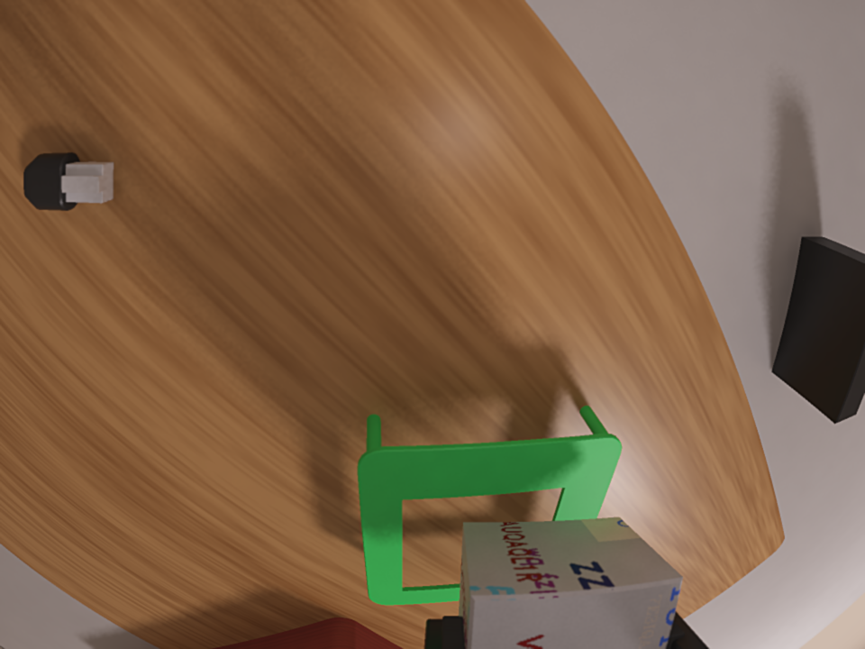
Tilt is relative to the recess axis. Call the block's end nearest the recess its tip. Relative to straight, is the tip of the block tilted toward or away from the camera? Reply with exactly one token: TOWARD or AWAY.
AWAY
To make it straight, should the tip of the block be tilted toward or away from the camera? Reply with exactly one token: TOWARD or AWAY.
TOWARD
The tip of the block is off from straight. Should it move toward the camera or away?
toward
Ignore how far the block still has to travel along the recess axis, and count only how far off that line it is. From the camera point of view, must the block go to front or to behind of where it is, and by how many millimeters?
To front, 4.9 mm
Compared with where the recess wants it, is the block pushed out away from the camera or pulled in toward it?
Pushed out
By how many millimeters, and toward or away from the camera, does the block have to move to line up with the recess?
4.9 mm toward the camera.
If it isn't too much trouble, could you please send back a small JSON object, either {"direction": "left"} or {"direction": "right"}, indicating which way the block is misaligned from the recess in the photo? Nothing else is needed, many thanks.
{"direction": "right"}
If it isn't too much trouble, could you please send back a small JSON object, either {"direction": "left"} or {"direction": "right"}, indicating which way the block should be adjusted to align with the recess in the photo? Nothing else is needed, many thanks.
{"direction": "left"}
